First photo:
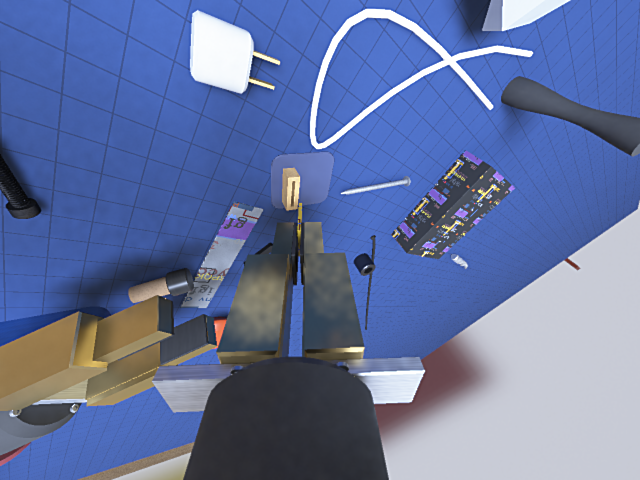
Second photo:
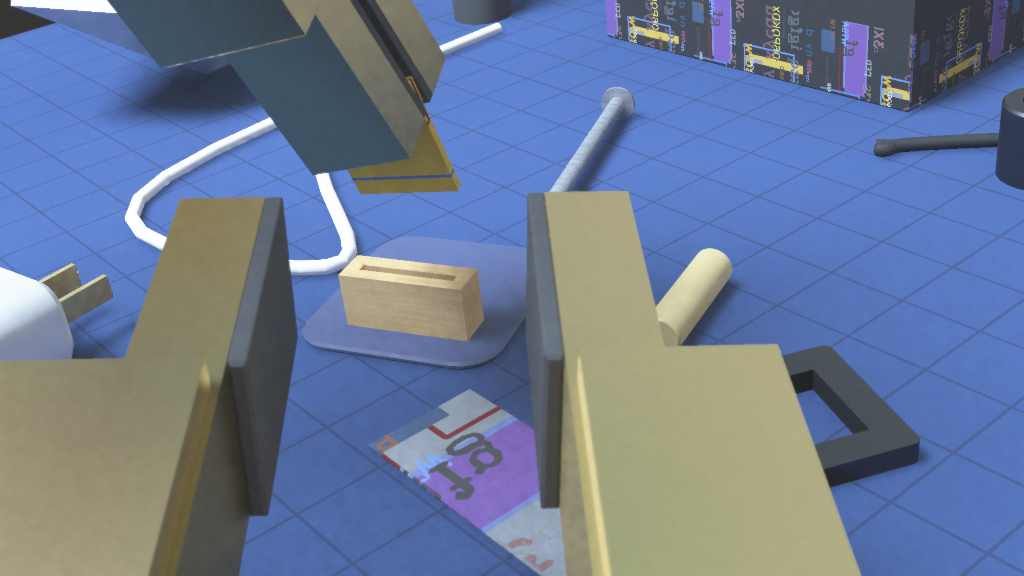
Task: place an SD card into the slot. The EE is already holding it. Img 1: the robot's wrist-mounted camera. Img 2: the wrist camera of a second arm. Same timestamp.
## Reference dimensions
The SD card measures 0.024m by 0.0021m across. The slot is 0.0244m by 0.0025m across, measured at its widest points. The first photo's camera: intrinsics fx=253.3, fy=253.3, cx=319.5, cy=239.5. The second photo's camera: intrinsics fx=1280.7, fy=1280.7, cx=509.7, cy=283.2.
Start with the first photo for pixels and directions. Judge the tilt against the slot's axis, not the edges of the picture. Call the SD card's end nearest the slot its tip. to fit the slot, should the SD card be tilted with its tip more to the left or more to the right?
left
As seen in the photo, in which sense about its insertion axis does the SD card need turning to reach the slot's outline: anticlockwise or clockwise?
clockwise
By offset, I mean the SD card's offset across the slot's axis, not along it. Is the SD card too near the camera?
No
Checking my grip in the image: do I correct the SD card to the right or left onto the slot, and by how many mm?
Right, 2.9 mm
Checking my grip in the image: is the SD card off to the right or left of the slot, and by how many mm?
Left, 2.9 mm
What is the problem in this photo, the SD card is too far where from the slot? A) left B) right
A
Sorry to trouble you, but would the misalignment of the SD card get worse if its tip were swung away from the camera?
Yes
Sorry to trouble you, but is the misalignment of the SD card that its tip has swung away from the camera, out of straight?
Yes
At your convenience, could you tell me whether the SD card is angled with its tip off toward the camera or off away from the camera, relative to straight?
Away
